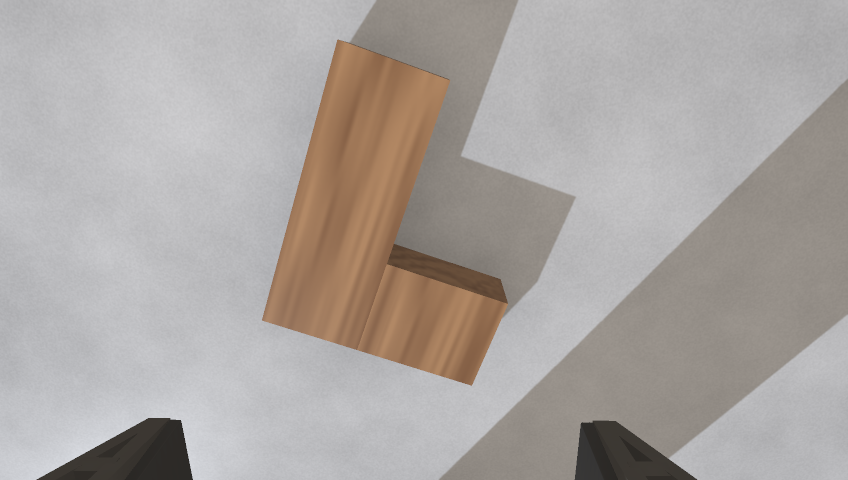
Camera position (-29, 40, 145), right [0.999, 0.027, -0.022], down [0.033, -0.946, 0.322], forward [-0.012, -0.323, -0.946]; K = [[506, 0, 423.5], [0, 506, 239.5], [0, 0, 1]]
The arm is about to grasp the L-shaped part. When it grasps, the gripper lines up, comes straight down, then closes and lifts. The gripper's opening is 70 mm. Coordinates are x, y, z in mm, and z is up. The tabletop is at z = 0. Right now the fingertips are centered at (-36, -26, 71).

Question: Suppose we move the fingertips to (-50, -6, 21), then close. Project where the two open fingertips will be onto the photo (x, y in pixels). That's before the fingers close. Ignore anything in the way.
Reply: (216, 253) and (482, 253)

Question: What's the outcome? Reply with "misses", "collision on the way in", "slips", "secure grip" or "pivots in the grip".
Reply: misses
